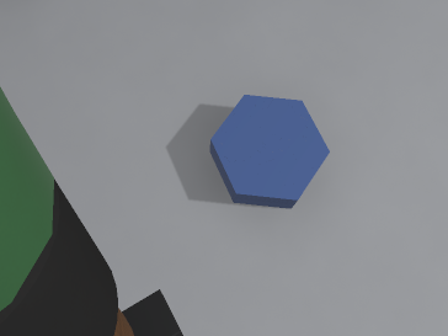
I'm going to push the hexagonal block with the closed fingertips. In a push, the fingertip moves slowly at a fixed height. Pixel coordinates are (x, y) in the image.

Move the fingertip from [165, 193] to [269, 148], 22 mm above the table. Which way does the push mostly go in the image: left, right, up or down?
right

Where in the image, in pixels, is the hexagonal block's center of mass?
[267, 151]

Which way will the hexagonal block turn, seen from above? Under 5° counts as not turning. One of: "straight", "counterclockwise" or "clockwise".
straight
